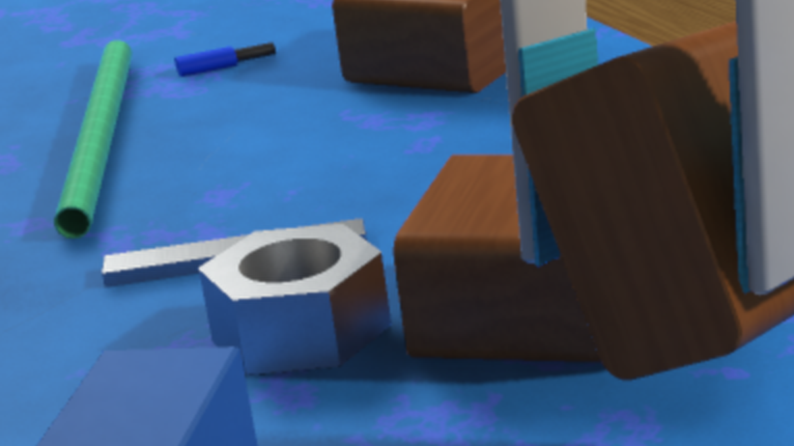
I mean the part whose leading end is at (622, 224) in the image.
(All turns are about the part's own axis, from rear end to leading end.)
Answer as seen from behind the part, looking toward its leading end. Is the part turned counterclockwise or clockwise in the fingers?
Clockwise
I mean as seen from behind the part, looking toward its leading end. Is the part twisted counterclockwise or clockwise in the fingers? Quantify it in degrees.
Clockwise, 21 deg
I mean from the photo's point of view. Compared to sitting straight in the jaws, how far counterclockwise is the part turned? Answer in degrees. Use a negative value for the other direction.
21
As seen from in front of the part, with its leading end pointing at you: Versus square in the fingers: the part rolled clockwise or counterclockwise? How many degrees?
Counterclockwise, 21 deg
